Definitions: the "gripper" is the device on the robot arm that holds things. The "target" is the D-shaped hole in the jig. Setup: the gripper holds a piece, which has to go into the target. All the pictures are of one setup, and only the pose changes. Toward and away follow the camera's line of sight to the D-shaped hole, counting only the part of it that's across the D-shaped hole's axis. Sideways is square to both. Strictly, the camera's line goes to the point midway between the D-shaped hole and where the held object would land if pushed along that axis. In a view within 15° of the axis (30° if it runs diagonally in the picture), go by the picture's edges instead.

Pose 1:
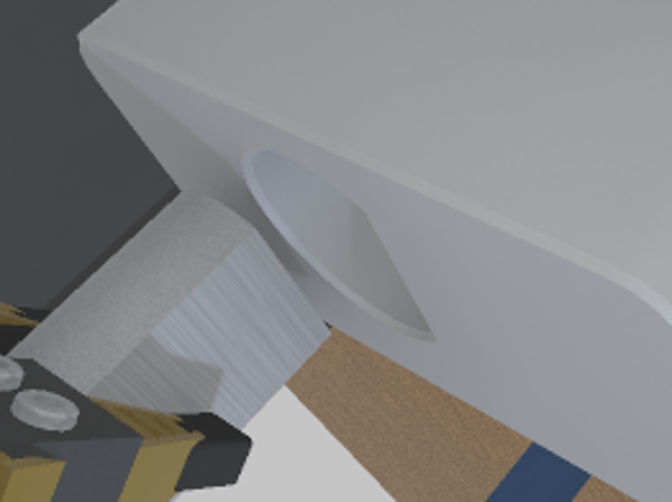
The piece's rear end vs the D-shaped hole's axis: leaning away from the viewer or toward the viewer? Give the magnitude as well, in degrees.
0.0°

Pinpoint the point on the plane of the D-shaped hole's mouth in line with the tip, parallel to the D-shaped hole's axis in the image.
[283, 241]

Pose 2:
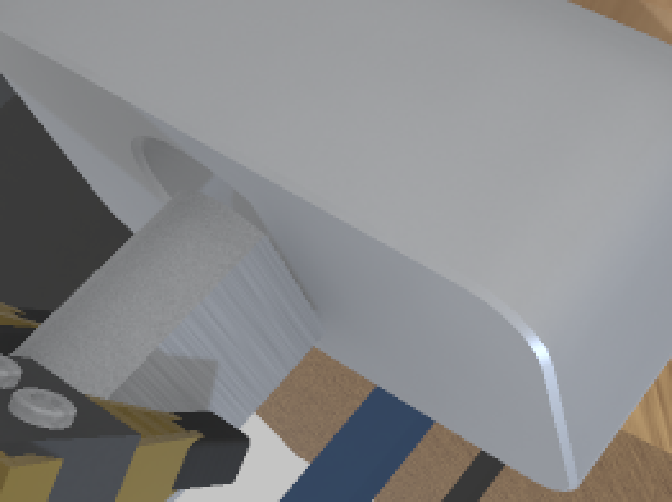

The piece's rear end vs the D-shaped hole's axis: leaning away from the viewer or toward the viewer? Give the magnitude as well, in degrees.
0.0°

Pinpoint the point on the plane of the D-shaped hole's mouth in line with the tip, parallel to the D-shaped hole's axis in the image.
[266, 255]

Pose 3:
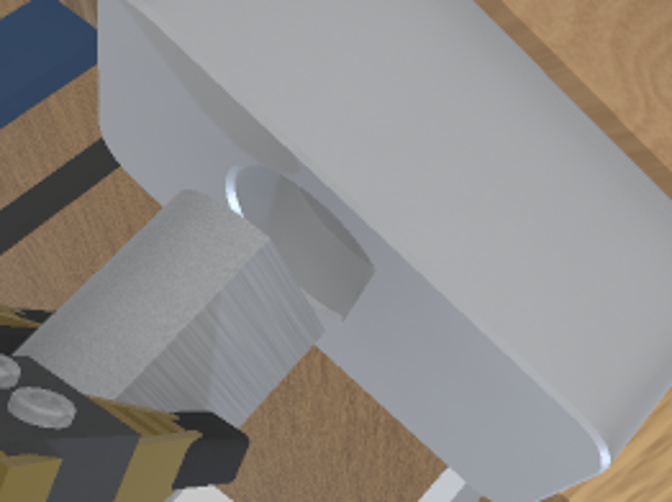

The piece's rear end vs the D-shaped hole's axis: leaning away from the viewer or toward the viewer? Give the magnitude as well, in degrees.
Away, 6.2°

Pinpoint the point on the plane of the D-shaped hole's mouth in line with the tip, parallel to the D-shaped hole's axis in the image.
[320, 209]

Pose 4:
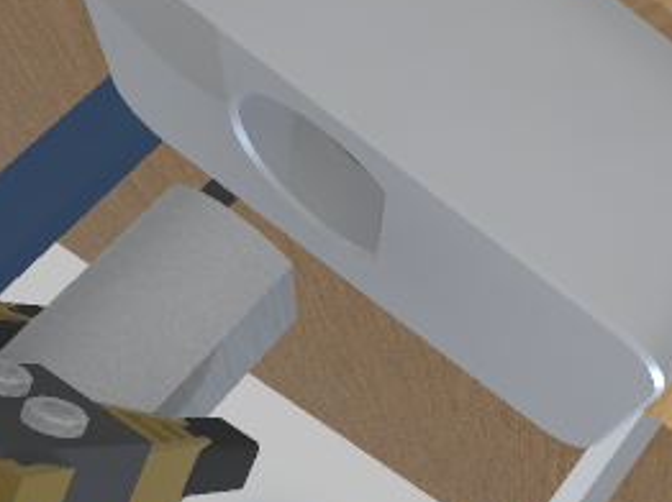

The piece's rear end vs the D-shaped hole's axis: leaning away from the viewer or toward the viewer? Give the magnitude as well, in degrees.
Away, 0.2°

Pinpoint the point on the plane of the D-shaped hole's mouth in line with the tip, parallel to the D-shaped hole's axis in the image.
[322, 183]

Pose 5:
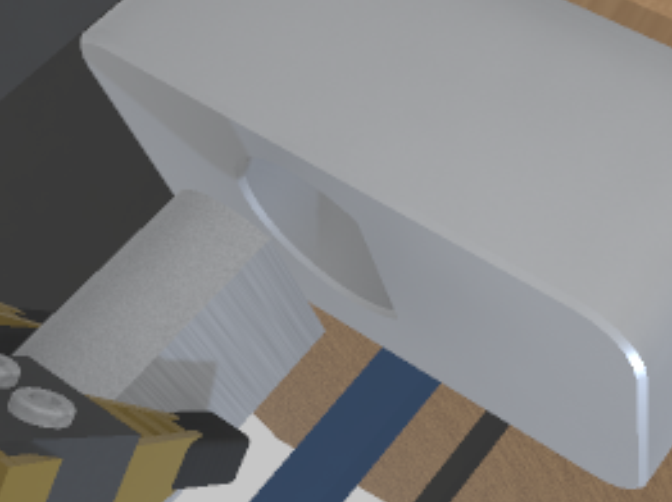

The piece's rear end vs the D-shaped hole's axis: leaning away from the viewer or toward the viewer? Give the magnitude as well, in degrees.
0.0°

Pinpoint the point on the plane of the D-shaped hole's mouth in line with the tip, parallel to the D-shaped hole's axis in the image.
[309, 210]

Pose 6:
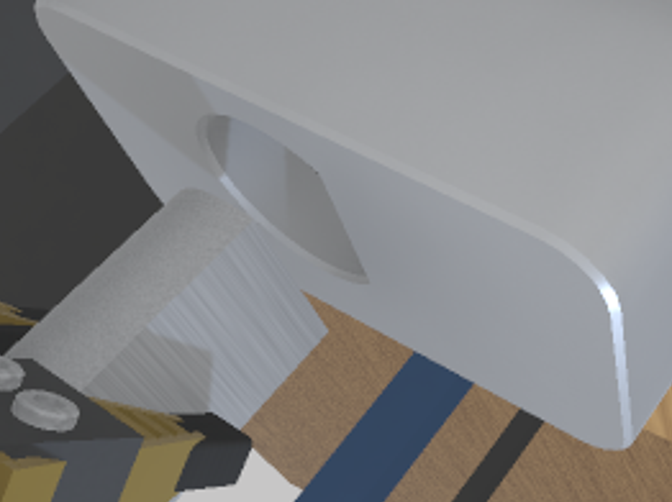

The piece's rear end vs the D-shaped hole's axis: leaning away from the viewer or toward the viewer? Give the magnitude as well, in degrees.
Toward, 1.8°

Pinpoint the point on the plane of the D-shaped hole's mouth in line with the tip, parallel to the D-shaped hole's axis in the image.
[305, 211]

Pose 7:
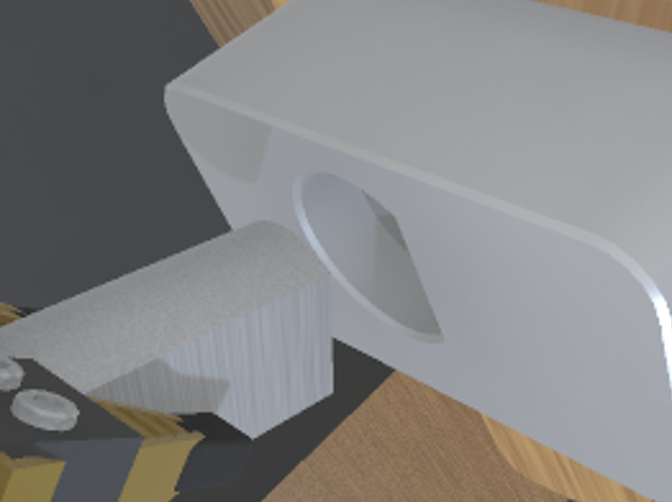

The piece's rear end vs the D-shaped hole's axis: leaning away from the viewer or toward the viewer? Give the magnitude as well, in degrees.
Toward, 10.3°

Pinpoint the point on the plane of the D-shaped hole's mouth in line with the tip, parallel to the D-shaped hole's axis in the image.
[366, 248]

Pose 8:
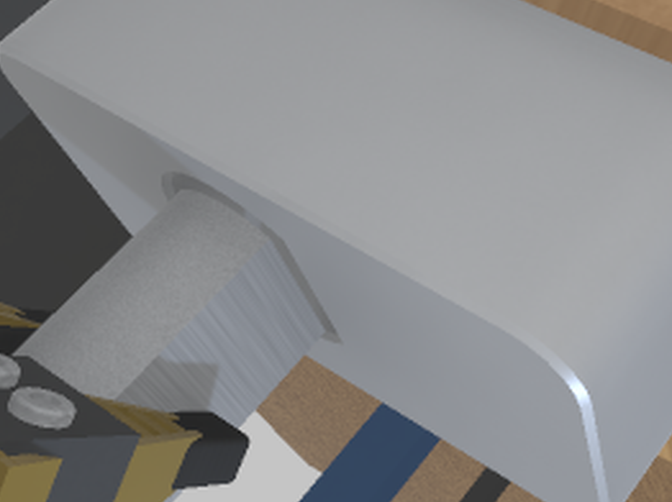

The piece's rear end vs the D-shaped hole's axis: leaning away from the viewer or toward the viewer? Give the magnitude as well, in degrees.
0.0°

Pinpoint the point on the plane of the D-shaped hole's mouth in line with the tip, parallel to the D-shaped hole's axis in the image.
[259, 263]
